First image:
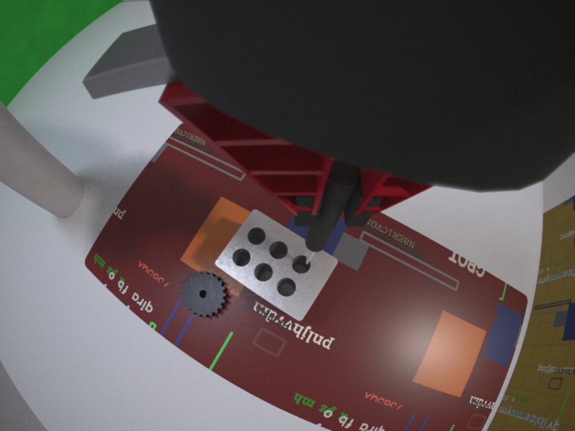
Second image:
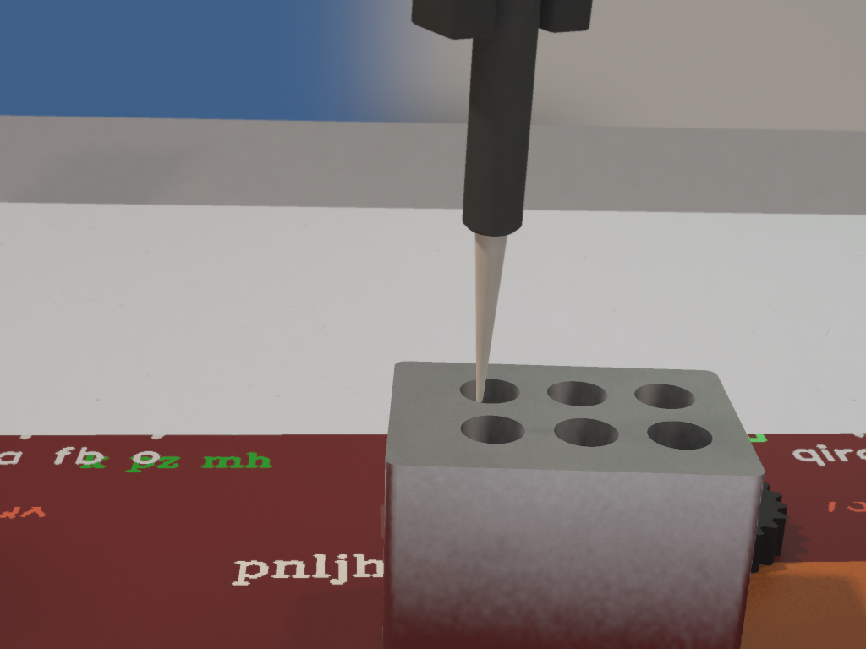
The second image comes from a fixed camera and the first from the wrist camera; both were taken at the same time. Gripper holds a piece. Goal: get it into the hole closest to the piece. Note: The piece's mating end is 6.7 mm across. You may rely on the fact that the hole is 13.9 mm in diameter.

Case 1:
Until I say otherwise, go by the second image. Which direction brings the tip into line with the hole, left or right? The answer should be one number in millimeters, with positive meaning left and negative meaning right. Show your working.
Tip at [479, 400], hole at [492, 429]
Gap along the axis ≈ 7.4 mm
Pushed straight in, it lands at [477, 432]
Its miss has a component of 14.7 px left
Scale that way ≈ 4.69 px/mm
Offset = 14.7 / 4.69 = 3.1 mm
=> -3.1

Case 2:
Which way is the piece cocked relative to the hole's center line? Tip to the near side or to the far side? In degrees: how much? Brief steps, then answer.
Tip at [479, 400]
50 mm back along its center line: [495, 178]
If it were straight, that would be at [489, 169]
The difference has a component of 7.4 px to the near side
At about 1.29 px/mm, that's 7.4 / 1.29 = 5.7 mm
Its rear end leans asin(5.7 / 50) = 7° that way, so its tip points to the far side
=> Far side, 7 degrees

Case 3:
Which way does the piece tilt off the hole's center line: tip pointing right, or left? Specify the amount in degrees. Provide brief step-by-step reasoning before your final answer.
Tip at [479, 400]
50 mm back along its center line: [495, 178]
If it were straight, that would be at [489, 169]
The difference has a component of 5.8 px right
At about 5.16 px/mm, that's 5.8 / 5.16 = 1.1 mm
Its rear end leans asin(1.1 / 50) = 1° that way, so its tip points left
=> Left, 1 degree

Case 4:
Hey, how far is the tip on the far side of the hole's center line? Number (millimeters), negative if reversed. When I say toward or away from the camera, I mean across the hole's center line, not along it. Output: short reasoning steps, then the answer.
Tip at [479, 400], hole at [492, 429]
Gap along the axis ≈ 7.4 mm
Pushed straight in, it lands at [477, 432]
Its miss has a component of 3.6 px to the near side
Scale that way ≈ 2.06 px/mm
Offset = 3.6 / 2.06 = 1.7 mm
=> -1.7
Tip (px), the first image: [306, 263]
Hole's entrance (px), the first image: [301, 264]
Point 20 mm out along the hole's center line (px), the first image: [302, 259]
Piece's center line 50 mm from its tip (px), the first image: [317, 236]
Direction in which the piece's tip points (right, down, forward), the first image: [-0.05, 0.45, 0.89]
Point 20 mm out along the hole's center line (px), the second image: [497, 342]
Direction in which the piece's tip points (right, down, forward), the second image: [-0.04, 0.88, 0.47]
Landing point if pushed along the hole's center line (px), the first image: [306, 264]

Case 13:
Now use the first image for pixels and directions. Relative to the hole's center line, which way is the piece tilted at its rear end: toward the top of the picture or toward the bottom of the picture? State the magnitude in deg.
Up, 6 degrees
